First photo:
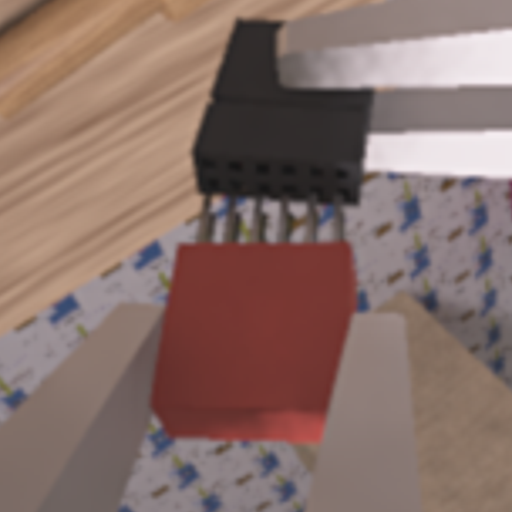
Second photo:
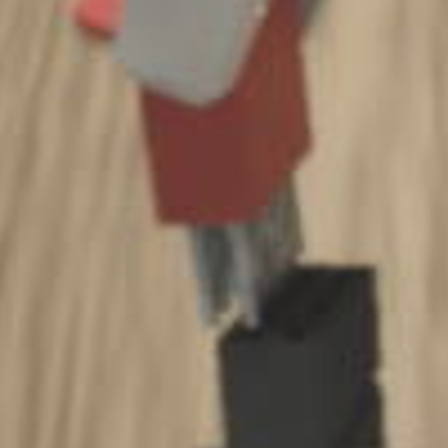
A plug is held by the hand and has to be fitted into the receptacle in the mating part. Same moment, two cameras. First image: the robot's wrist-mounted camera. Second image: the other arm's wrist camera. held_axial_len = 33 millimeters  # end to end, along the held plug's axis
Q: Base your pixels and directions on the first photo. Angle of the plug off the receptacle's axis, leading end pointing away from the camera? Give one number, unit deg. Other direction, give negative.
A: -3.6
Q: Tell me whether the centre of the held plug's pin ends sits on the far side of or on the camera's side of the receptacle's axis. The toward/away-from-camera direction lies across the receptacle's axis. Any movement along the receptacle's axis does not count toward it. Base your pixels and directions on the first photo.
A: far side
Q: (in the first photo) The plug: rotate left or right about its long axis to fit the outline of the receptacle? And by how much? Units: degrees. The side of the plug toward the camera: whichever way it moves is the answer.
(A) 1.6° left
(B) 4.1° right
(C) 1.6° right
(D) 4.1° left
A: B
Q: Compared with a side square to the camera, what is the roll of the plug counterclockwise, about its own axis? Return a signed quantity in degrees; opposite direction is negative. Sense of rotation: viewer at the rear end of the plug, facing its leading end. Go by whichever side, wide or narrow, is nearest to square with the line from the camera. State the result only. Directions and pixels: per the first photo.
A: 13.1
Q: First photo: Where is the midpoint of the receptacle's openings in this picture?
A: (275, 180)
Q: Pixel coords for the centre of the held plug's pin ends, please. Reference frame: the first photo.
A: (274, 205)
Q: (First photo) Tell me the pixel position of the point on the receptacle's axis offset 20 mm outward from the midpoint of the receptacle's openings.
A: (250, 298)
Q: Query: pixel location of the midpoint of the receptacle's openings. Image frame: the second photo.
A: (302, 299)
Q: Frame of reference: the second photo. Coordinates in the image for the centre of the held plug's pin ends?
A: (258, 287)
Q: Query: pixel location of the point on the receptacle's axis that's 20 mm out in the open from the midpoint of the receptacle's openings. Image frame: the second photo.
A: (292, 65)
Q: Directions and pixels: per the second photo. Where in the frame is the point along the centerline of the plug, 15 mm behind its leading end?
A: (233, 116)
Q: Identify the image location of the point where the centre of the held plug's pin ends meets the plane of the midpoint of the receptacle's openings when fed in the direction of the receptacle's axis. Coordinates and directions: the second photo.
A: (259, 296)
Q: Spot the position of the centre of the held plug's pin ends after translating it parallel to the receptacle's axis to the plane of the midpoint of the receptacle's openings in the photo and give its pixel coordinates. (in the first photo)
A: (275, 201)
